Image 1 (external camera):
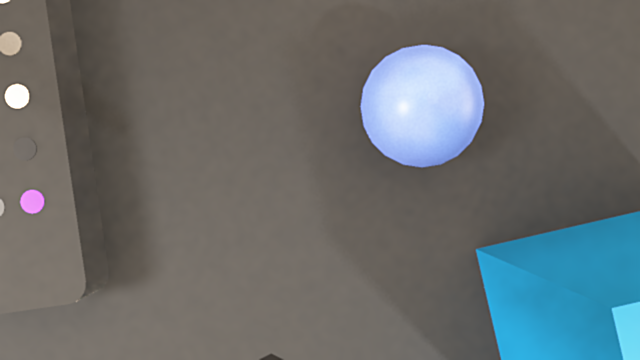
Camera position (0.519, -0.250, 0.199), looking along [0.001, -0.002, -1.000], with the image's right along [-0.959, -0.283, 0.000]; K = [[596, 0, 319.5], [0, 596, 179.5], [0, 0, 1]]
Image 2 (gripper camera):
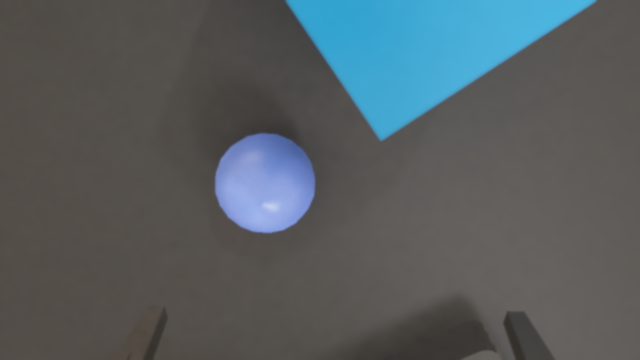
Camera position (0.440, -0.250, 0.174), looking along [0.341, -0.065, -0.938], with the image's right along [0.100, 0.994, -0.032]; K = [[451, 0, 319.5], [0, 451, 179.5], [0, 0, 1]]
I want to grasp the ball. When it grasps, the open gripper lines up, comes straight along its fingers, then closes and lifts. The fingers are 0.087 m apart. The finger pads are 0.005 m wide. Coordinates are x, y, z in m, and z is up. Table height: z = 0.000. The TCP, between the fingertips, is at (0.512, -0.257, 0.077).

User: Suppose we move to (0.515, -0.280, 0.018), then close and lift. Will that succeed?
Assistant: No
